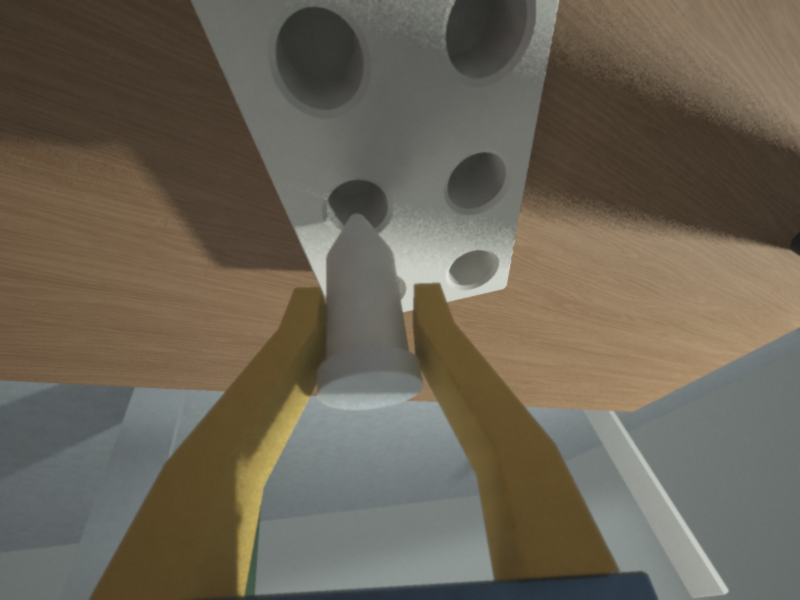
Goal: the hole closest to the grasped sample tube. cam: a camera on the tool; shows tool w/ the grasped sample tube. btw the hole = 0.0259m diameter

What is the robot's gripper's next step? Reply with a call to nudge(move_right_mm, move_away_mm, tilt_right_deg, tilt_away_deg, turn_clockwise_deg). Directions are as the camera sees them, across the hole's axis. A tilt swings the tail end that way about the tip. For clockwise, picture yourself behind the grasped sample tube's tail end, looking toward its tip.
nudge(1.2, -1.4, 4, -7, 0)

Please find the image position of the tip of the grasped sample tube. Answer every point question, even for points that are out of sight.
x=357, y=219

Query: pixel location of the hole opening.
x=358, y=211

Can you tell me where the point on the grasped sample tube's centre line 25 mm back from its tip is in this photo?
x=360, y=265

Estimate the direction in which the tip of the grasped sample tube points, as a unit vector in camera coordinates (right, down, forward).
[-0.13, -0.82, 0.56]

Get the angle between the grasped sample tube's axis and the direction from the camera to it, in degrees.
42

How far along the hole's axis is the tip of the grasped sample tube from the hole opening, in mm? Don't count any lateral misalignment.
4 mm

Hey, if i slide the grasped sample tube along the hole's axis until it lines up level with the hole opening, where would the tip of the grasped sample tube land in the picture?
x=356, y=214

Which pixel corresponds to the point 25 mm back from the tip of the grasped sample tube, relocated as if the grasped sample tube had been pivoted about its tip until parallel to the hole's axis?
x=364, y=259

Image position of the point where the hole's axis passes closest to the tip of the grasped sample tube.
x=359, y=216
